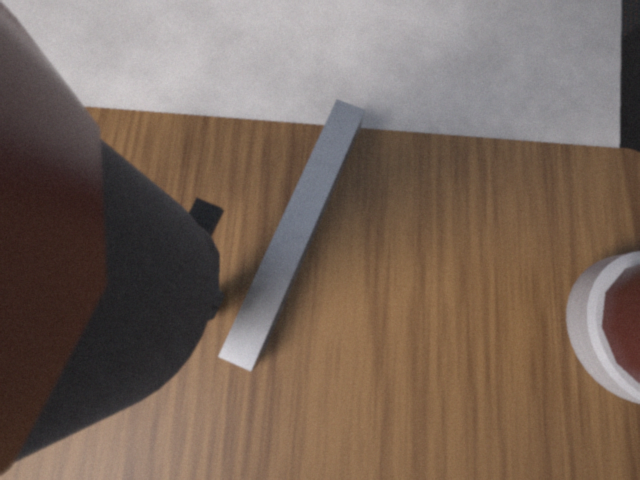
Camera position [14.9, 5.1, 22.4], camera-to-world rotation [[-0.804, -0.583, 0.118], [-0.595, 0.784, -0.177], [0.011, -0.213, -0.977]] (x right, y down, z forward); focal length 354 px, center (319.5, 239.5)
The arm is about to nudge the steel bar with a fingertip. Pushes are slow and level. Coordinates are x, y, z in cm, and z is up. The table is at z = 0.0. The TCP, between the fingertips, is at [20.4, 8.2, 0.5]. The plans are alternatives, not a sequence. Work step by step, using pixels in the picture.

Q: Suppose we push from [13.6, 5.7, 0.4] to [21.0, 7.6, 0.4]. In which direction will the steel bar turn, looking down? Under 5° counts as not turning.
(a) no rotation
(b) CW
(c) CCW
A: Center of mass: [298, 228]
Path: [326, 339] to [210, 289]
Looking along the push, its line passes 5.4 cm left of the center of mass.
Pushing on the left turns it clockwise.
Answer: b

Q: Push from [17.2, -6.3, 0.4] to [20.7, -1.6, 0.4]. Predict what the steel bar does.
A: Center of mass: [298, 228]
Path: [388, 156] to [305, 179]
Looking along the push, its line passes 3.3 cm right of the center of mass.
Pushing on the right turns it counterclockwise.
Answer: It slides, and turns counterclockwise by about 15° (seen from above).

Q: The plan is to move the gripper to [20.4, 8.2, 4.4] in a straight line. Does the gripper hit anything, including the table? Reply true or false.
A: Path of the gripper's tip: [212, 304] to [190, 301]
Height above the table: 0.5 cm to 4.4 cm
Nothing is in the way.
Answer: false
